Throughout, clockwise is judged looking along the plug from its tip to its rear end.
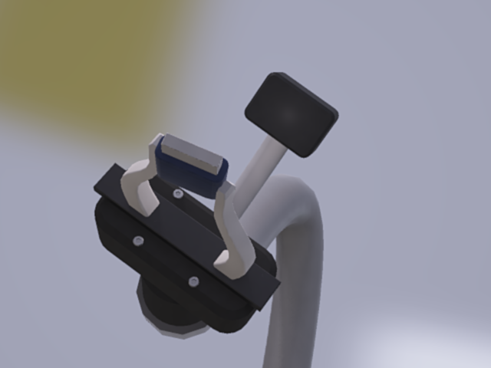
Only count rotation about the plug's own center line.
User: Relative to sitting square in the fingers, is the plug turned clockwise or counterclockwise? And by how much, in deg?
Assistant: Counterclockwise, 13°
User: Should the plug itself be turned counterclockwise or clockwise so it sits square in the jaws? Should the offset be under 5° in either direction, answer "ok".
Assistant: Clockwise
